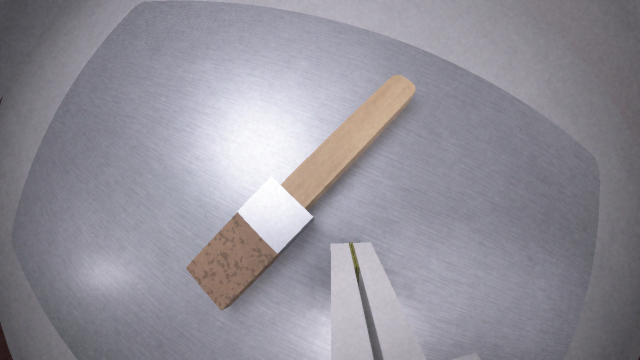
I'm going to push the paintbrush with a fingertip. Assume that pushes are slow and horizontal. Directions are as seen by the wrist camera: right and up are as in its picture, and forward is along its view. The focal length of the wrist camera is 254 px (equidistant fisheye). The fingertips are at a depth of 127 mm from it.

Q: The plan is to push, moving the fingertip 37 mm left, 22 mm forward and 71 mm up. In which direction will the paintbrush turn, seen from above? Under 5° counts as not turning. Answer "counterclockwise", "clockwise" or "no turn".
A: counterclockwise

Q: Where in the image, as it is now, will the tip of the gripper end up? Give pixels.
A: [285, 132]

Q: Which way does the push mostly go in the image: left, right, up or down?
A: up

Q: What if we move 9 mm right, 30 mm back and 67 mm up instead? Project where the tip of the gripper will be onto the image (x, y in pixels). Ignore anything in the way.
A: [382, 118]
